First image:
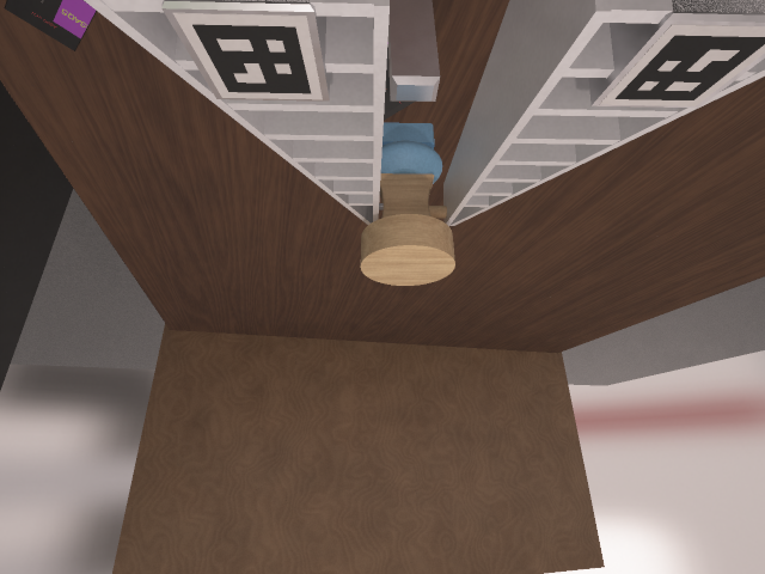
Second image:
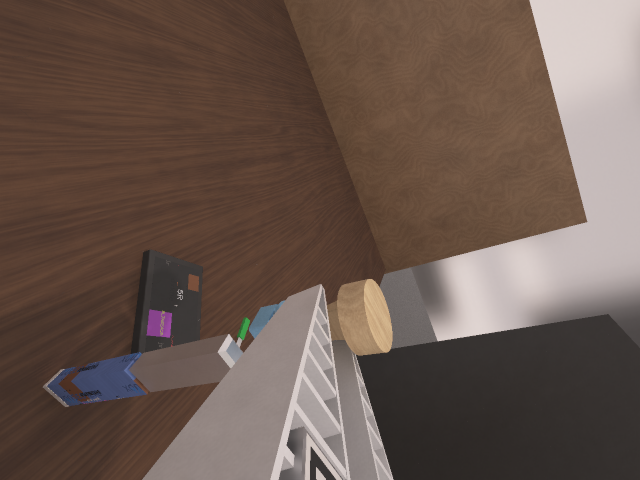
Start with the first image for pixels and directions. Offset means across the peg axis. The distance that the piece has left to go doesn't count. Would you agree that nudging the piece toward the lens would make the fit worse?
No

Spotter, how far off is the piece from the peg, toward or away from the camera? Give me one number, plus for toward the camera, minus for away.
-13.6 mm

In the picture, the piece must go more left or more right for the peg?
More right

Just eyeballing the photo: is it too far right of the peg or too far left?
It's too far left.

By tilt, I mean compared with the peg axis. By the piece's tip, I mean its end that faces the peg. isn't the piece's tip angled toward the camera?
no

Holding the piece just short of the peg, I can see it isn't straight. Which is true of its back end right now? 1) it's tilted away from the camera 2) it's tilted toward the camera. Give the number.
2
